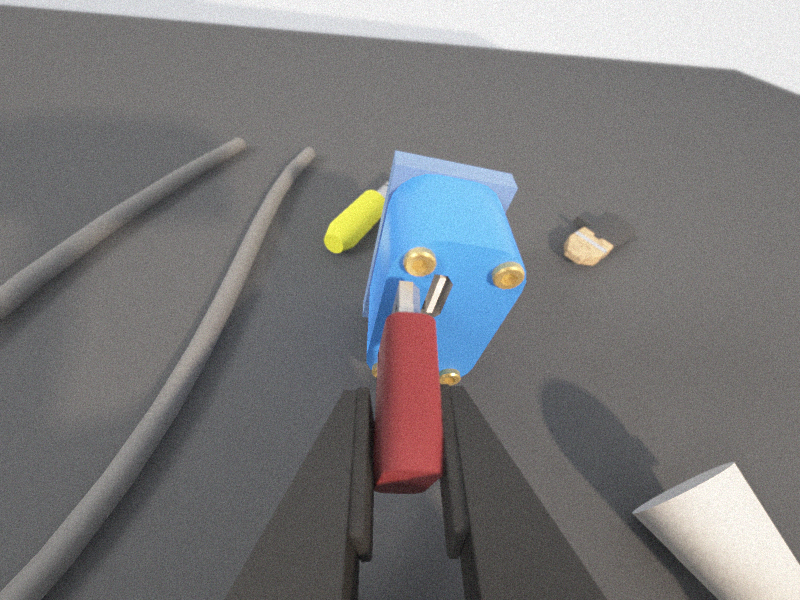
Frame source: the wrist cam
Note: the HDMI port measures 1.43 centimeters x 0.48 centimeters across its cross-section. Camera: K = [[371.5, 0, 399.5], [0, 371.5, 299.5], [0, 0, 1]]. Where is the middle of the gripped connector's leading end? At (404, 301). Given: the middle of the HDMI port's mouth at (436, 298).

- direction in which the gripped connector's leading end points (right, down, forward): [0.00, -0.80, 0.60]
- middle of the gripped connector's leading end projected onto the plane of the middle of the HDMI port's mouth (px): (404, 294)
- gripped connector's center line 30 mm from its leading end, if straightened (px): (409, 439)
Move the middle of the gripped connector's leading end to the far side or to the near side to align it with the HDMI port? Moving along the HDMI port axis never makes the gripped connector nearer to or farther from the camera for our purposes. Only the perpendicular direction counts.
far side
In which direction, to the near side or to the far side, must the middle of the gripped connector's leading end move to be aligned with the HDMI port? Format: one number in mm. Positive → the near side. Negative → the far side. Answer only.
-2.0
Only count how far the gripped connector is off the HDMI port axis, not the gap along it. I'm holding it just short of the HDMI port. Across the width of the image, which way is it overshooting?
To the left.
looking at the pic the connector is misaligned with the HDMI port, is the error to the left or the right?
to the left
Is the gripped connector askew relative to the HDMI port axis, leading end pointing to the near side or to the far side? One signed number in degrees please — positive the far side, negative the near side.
-6
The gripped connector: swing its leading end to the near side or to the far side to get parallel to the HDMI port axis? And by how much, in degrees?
far side, 6°
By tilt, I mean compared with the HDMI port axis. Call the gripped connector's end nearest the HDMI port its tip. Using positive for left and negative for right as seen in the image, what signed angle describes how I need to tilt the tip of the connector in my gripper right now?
2°
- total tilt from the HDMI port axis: 6°
